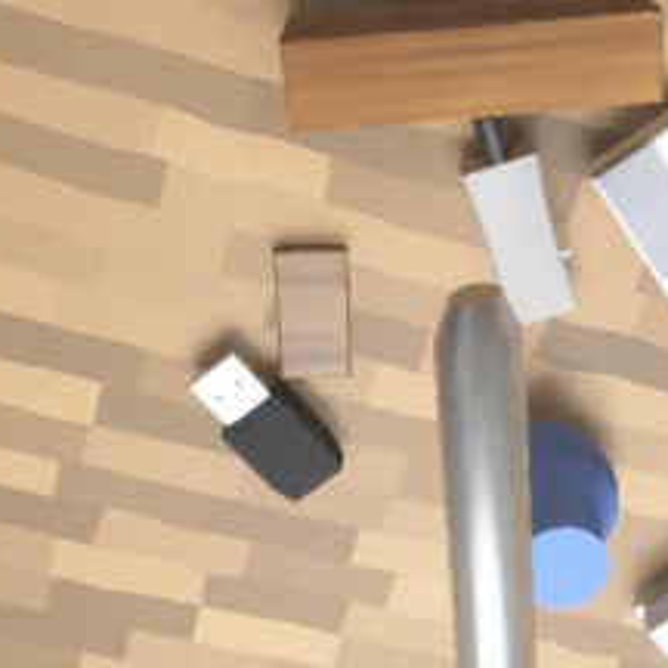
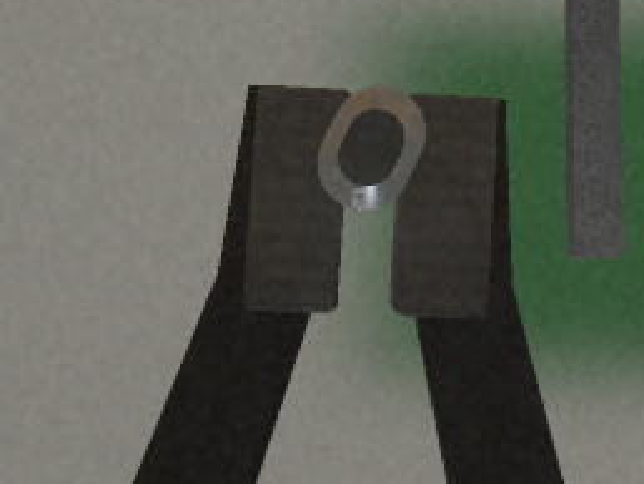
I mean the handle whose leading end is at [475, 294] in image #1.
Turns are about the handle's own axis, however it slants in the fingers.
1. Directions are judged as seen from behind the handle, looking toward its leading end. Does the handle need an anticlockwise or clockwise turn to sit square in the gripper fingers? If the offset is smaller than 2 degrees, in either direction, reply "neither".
clockwise
